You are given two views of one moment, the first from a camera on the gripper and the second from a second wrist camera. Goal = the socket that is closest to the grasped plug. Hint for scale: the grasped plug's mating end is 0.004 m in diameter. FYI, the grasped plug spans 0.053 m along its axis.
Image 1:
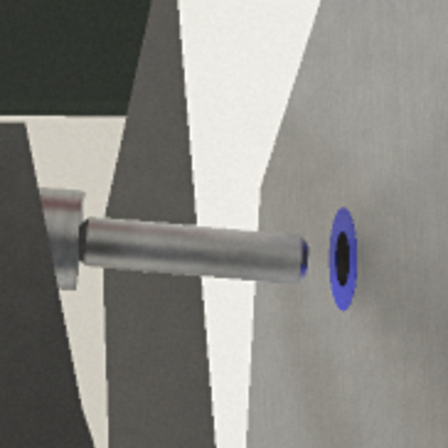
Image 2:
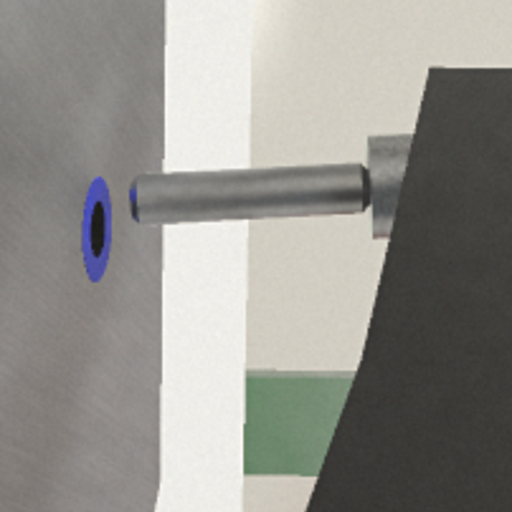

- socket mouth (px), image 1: (343, 259)
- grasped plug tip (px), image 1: (305, 260)
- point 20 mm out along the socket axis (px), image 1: (86, 255)
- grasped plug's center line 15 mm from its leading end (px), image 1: (116, 243)
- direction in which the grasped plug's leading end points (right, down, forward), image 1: [0.99, 0.08, -0.10]
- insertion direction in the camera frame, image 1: [1.00, 0.02, 0.02]
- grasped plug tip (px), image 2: (132, 200)
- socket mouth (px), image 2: (97, 229)
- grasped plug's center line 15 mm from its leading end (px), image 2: (330, 189)
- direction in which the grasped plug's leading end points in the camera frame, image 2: [-0.99, 0.05, -0.14]
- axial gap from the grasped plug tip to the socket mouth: 2 mm
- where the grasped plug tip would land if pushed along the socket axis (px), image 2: (101, 199)
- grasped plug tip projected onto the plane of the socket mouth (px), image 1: (334, 260)
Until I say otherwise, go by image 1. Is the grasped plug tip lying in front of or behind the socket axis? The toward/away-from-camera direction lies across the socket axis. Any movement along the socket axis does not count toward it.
behind
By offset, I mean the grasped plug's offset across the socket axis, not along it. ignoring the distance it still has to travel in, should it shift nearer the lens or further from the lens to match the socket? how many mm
nearer the lens, 2 mm
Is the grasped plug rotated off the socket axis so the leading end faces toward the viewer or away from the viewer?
toward
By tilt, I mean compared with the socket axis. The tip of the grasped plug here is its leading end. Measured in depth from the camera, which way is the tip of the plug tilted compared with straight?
Toward the camera
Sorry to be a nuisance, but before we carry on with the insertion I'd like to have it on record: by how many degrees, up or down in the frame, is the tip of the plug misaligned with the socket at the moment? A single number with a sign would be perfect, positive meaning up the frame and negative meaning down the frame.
-4.2°
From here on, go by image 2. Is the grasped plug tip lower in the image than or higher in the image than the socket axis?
higher
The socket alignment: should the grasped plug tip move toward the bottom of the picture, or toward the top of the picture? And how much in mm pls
down, 2 mm
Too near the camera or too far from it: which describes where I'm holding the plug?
Too far from it.
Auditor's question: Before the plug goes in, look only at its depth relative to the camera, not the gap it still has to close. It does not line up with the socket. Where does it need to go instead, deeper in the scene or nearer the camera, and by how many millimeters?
Nearer the camera, 1 mm
